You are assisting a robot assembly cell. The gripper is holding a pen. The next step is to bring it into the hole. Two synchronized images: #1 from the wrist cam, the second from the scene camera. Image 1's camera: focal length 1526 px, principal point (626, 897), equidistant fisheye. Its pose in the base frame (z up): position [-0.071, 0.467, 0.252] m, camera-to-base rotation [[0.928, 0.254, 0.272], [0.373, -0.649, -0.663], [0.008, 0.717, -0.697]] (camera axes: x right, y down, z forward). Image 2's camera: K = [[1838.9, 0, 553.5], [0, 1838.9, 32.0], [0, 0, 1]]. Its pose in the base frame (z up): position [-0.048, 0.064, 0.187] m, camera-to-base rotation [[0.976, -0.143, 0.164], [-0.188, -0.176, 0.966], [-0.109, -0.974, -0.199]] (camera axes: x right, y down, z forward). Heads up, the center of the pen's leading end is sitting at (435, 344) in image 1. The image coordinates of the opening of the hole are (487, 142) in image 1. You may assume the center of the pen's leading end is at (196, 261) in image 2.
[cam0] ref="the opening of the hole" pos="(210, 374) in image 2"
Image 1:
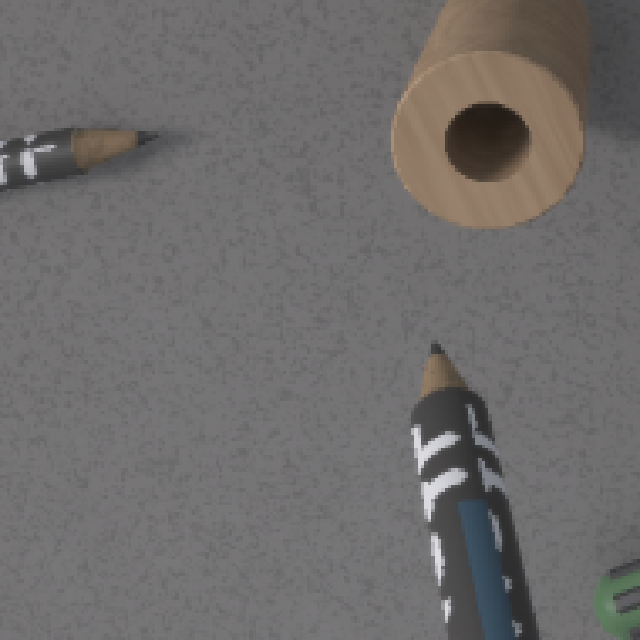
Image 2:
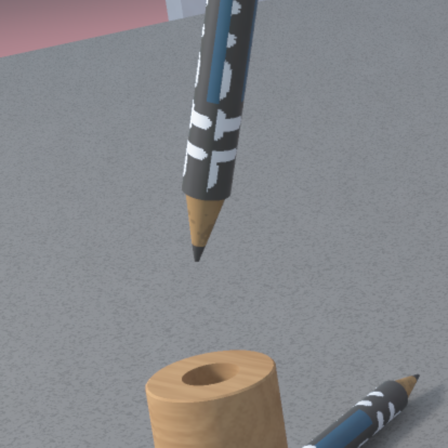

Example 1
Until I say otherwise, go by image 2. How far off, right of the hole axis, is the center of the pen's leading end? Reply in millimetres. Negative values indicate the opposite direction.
+0.6

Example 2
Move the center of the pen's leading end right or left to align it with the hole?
left

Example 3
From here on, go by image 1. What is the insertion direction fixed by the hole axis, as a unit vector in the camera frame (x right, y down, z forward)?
[-0.01, -0.72, 0.70]

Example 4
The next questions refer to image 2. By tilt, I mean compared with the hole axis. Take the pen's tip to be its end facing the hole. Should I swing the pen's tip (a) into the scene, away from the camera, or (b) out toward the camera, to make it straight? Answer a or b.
b

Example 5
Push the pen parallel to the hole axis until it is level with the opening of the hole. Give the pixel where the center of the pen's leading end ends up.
(219, 405)

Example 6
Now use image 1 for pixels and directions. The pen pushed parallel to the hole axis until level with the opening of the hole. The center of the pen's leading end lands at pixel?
(455, 256)

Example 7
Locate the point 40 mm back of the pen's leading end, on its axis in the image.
(483, 587)

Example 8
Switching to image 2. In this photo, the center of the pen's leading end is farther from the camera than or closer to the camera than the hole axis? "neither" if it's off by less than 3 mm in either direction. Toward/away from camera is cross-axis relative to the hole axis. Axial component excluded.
closer

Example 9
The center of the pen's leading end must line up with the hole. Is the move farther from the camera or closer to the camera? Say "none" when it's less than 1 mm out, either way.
farther

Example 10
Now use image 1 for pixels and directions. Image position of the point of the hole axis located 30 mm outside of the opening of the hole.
(468, 222)

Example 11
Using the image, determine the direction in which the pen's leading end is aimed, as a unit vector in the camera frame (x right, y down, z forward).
[-0.20, -0.84, 0.50]

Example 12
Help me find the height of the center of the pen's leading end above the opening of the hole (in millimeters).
27.8 mm

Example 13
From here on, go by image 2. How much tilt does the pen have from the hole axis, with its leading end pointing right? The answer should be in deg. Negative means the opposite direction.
-14.9

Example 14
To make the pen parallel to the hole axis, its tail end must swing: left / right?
left

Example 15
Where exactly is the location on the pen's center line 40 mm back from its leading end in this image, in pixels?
(225, 51)

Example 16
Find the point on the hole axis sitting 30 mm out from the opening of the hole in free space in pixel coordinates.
(187, 224)

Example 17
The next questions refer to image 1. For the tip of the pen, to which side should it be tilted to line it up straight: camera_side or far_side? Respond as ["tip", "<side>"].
["tip", "far_side"]

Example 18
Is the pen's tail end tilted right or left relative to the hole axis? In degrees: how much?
right, 14.3°

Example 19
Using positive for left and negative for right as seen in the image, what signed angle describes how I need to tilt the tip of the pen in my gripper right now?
-14.3°
